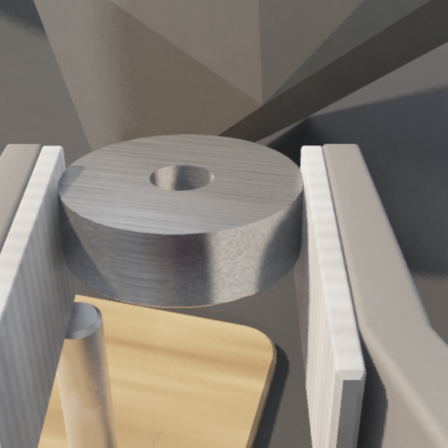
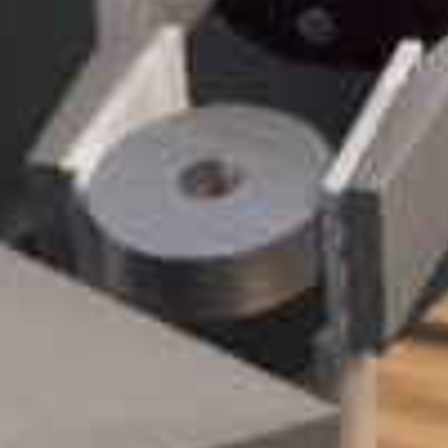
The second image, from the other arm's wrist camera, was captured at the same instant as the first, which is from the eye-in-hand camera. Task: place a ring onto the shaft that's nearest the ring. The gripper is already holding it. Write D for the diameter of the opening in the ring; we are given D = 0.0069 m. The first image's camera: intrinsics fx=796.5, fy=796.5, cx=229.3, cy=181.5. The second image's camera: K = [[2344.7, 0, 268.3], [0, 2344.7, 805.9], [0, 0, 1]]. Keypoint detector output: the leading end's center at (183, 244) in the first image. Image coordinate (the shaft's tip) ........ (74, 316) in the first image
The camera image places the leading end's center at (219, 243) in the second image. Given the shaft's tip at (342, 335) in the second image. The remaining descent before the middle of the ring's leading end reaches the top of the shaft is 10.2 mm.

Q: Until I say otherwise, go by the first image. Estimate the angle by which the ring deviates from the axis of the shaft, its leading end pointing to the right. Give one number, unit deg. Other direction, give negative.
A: -1.5

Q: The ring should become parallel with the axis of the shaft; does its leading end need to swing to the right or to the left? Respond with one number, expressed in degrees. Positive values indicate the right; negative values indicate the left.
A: 1.5

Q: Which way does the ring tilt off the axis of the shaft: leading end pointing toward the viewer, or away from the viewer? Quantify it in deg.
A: toward, 9.4°

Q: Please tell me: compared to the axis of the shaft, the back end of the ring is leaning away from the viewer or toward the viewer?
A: away
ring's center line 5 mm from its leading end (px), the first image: (182, 204)
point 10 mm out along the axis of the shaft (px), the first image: (65, 249)
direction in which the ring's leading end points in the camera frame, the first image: [0.00, 0.91, 0.41]
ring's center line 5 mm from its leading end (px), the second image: (213, 204)
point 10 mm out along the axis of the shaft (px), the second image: (339, 252)
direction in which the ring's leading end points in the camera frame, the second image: [0.11, 0.63, 0.77]
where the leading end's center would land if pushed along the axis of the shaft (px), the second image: (226, 327)
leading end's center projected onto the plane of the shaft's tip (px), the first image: (186, 312)

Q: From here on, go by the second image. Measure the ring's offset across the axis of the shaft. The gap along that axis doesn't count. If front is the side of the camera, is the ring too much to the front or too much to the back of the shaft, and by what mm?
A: Too much to the back, 3.5 mm.

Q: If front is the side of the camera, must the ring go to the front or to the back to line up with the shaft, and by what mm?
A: To the front, 3.5 mm.
